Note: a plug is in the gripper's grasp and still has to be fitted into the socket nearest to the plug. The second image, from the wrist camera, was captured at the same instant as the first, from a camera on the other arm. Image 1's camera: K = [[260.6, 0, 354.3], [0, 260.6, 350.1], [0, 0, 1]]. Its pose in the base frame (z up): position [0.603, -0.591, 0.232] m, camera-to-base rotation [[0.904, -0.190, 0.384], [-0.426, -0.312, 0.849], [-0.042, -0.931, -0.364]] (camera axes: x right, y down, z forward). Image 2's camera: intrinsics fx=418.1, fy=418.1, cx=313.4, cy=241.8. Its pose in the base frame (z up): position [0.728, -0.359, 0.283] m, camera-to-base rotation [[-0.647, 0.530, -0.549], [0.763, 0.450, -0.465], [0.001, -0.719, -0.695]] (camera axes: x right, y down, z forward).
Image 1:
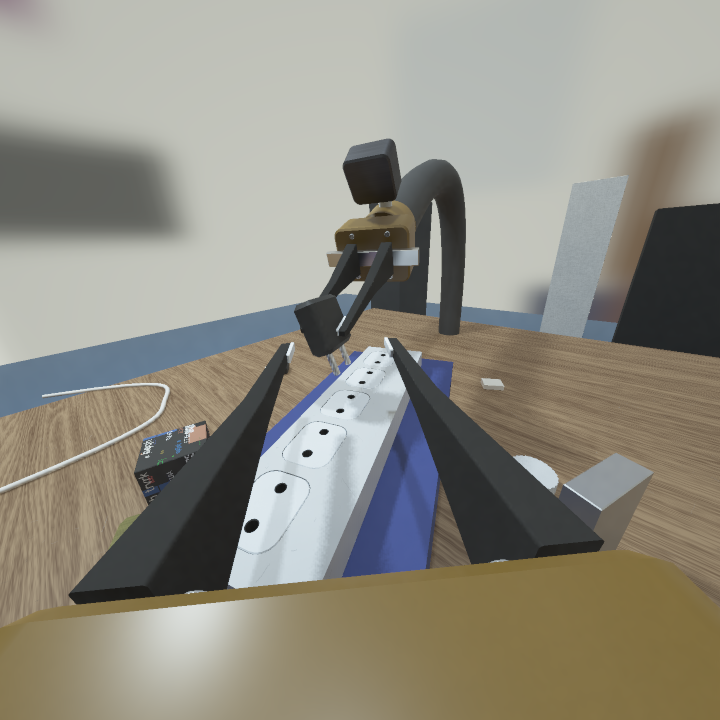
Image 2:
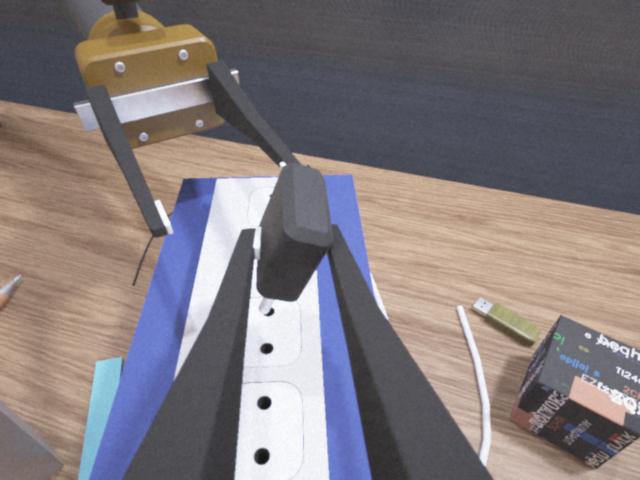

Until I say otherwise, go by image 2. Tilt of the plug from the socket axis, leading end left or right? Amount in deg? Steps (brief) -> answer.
Leading end at (263, 289)
30 mm back along its center line: (288, 238)
If it were straight, that would be at (255, 232)
The difference has a component of 31.6 px right
At about 2.95 px/mm, that's 31.6 / 2.95 = 10.7 mm
Its top leans asin(10.7 / 30) = 21° that way, so its leading end points left
=> left, 21°
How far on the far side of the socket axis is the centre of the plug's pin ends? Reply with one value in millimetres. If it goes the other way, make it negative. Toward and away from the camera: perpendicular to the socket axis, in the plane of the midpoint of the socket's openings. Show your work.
Image 2: leading end at (263, 289), socket at (267, 329)
Image 1: leading end at (343, 369), socket at (345, 403)
Let g be the gap along the axis, d the offset away from image 2's camera, and s the offset to the right in image 2
s ≈ 0.3 mm
In image 2 it looks 15.4 mm out along the axis: 0.57 g + 0.82 d = 15.4
In image 1 it looks 22.9 mm out along the axis: 0.84 g - 0.51 d + 0.16 s = 22.9
Solving: g = 27.1 mm, d = -0.1 mm
=> -0.1
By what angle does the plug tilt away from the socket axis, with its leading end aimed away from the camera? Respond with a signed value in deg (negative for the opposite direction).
5
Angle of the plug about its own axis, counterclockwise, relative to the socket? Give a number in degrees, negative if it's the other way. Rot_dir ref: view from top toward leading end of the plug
2
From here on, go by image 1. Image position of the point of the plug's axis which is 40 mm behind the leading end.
(320, 313)
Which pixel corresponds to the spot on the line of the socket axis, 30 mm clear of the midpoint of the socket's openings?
(343, 365)
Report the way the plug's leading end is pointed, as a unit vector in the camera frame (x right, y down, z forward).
[0.37, 0.91, 0.18]
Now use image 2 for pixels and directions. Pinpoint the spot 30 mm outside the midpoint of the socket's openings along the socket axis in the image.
(261, 284)
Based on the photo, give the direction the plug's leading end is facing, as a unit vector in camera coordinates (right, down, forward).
[-0.37, 0.66, 0.66]
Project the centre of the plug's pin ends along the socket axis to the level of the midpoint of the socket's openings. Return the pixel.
(268, 329)
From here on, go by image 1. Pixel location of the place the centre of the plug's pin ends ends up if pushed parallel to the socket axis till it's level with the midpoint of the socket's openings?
(345, 403)
